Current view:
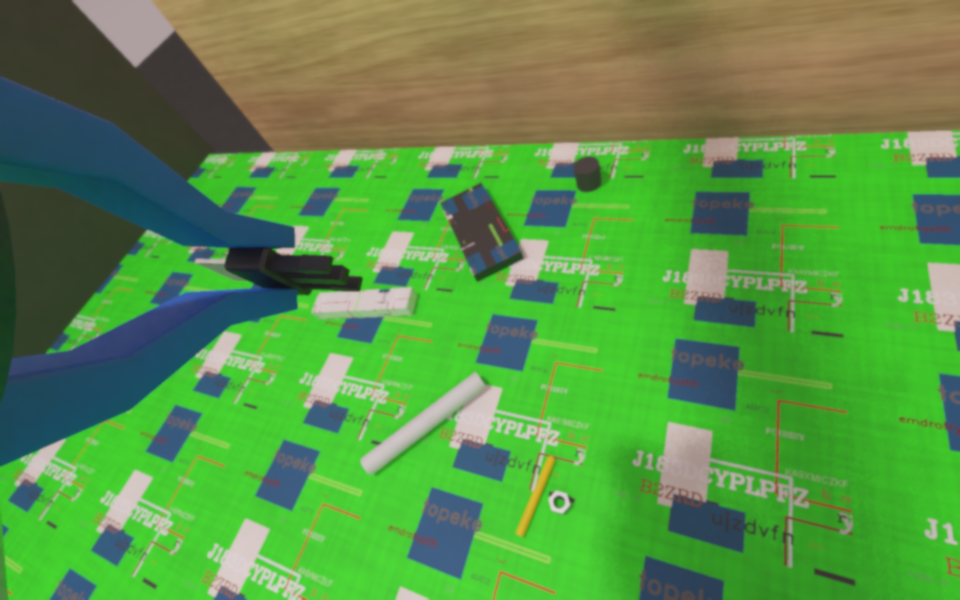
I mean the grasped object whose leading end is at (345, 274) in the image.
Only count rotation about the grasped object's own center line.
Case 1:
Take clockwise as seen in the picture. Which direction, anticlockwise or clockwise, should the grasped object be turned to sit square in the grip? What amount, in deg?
22° anticlockwise
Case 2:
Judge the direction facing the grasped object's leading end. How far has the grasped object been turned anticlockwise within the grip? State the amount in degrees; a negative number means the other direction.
-22
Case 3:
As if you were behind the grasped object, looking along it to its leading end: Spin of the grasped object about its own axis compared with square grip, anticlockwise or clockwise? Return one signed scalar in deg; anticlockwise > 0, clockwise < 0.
22
